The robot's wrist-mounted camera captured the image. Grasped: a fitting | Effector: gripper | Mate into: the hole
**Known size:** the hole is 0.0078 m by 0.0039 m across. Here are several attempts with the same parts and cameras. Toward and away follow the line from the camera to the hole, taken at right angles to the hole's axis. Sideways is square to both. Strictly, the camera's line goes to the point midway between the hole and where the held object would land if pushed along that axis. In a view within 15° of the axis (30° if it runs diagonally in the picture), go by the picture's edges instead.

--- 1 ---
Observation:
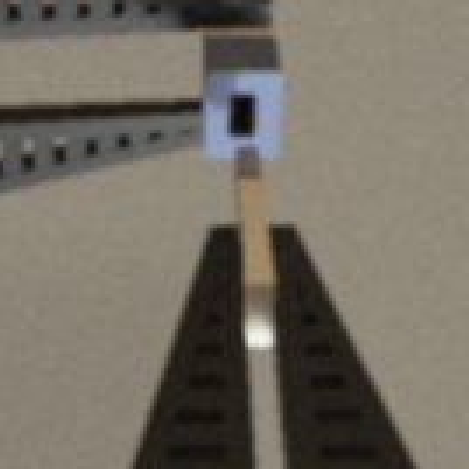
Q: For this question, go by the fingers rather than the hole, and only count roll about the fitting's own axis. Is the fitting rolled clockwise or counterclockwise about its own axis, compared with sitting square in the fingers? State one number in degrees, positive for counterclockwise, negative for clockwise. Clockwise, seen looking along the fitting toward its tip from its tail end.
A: 0
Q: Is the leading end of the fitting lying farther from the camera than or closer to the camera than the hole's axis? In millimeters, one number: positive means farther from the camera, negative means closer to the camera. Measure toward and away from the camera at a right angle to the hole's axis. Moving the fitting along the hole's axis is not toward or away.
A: 0
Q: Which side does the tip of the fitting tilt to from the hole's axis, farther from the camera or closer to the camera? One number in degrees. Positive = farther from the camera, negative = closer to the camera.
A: 0
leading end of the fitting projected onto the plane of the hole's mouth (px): (242, 115)

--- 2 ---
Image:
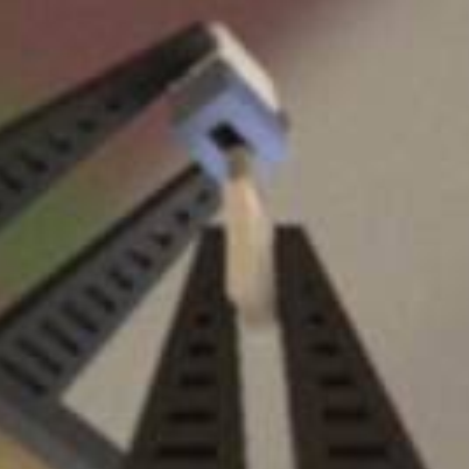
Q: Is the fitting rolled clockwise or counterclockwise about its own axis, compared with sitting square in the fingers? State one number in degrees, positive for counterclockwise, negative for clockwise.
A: 24
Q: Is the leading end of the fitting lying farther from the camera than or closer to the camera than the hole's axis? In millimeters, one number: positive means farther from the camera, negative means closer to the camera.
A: -3
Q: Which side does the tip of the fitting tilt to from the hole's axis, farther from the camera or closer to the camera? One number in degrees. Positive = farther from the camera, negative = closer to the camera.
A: -2
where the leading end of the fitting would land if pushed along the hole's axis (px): (236, 124)

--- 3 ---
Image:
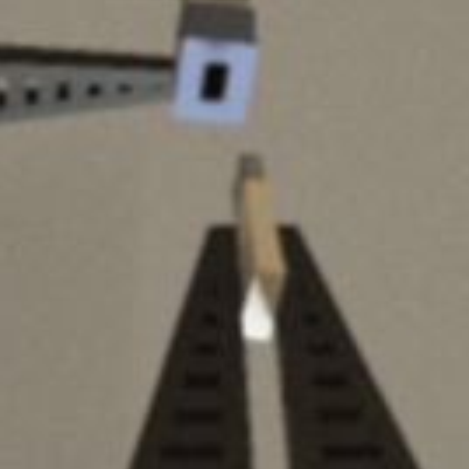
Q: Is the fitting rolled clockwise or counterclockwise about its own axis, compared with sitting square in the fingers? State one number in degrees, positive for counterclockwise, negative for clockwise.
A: -10
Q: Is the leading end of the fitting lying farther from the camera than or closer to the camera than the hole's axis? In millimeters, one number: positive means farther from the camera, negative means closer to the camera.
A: 0
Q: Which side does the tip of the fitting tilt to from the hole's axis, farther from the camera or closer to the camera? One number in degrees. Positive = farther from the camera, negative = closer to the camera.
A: 10
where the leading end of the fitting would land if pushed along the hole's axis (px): (241, 80)

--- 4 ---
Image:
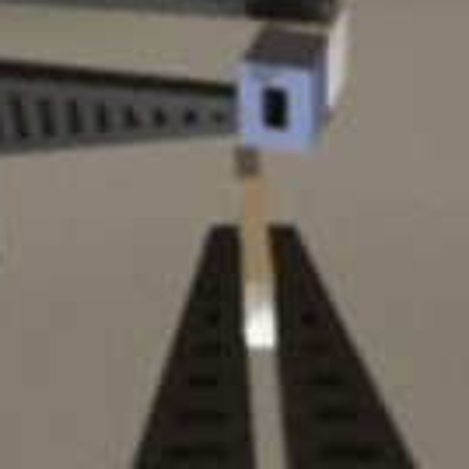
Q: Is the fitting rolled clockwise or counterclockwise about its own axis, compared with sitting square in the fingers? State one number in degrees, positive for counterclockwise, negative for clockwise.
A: 2
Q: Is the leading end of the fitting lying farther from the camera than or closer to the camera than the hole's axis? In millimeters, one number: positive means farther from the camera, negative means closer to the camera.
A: -2
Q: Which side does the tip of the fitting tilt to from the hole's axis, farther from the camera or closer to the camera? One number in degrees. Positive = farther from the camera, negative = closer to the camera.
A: 9
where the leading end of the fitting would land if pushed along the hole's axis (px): (280, 99)

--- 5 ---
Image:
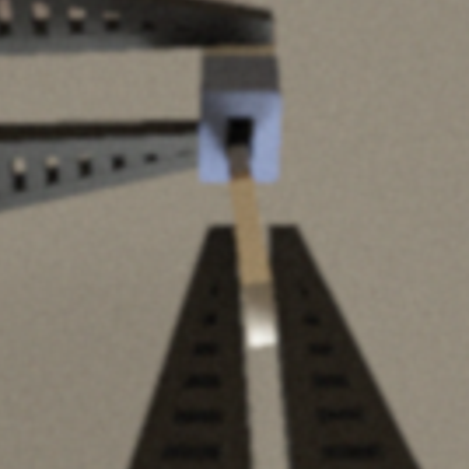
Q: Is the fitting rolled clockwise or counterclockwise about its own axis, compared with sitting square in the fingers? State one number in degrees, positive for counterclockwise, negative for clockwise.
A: 8
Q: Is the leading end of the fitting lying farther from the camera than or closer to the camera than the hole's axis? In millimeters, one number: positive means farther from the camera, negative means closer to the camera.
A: 2
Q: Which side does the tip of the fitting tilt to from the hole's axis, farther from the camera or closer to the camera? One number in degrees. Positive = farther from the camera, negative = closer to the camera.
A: 0
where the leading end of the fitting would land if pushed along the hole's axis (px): (238, 149)

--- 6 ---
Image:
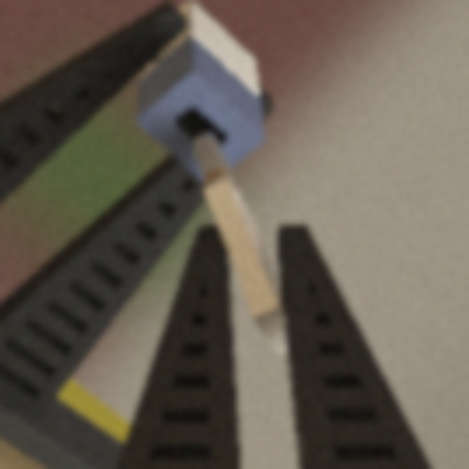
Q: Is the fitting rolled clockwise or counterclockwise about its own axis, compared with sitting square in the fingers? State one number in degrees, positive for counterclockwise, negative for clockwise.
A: 24
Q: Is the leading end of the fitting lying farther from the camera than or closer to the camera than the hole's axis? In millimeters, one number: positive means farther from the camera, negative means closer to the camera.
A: 1
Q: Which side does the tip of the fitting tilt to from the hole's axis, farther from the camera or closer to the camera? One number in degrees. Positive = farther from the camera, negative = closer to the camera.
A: -15
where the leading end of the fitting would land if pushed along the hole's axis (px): (207, 136)

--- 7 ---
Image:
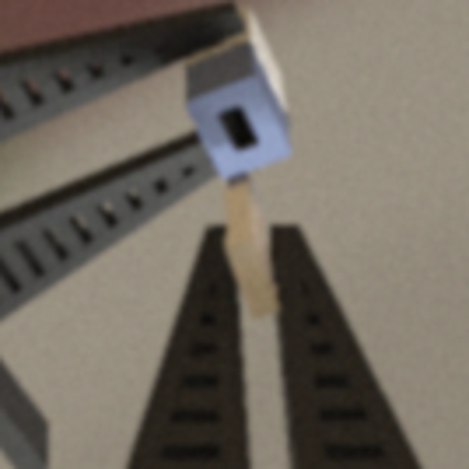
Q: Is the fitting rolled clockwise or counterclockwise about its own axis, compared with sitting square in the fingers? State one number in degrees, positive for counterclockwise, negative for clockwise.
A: 20
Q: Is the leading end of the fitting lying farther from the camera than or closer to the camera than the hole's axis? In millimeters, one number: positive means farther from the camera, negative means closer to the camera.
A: 3
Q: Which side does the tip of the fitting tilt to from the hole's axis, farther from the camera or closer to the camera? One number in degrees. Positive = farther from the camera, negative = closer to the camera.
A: 17
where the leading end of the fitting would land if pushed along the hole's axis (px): (240, 146)

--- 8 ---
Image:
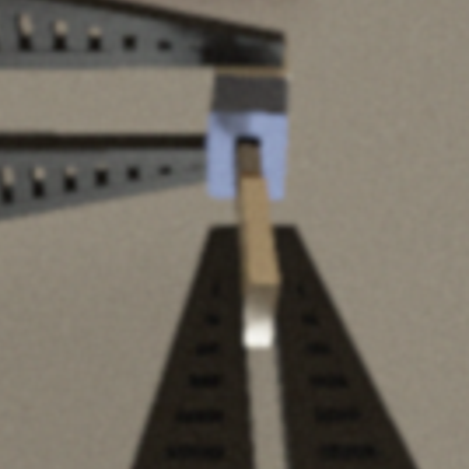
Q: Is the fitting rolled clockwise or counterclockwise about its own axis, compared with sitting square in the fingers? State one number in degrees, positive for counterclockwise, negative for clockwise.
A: -5
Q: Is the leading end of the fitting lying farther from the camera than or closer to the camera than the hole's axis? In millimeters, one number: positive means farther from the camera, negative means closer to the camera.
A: -4
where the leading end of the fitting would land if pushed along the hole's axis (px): (249, 134)
